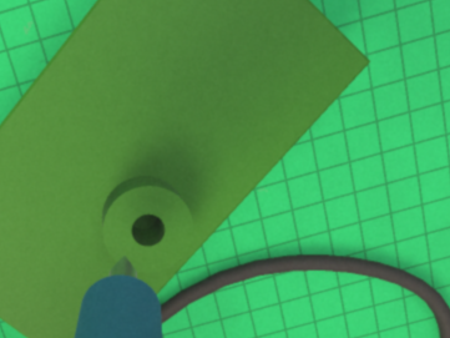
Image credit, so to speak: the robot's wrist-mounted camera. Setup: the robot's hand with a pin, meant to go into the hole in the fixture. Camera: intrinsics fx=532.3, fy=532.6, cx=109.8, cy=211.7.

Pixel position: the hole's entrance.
(148, 230)

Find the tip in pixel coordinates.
(124, 257)

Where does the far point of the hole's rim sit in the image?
(151, 245)

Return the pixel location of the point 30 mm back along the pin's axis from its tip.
(119, 333)

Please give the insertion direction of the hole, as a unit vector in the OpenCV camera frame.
[-0.03, -0.26, 0.97]

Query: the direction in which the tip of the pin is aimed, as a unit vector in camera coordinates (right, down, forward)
[0.06, -0.36, 0.93]

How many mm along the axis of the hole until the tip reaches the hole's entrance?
6.9 mm

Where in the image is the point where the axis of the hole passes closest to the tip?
(151, 239)

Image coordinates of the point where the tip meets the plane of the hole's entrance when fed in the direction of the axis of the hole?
(122, 247)

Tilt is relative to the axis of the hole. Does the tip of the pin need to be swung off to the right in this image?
No.

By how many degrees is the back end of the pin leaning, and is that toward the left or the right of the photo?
6°, toward the left.

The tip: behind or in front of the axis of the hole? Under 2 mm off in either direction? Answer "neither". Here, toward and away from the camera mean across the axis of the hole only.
Behind

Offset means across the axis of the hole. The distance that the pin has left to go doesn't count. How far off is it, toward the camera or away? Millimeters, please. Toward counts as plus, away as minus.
-2.6 mm

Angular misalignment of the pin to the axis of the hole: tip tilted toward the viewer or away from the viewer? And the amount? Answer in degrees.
Toward, 5°

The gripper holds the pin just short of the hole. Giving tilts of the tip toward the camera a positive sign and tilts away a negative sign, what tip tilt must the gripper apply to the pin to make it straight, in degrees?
-5°
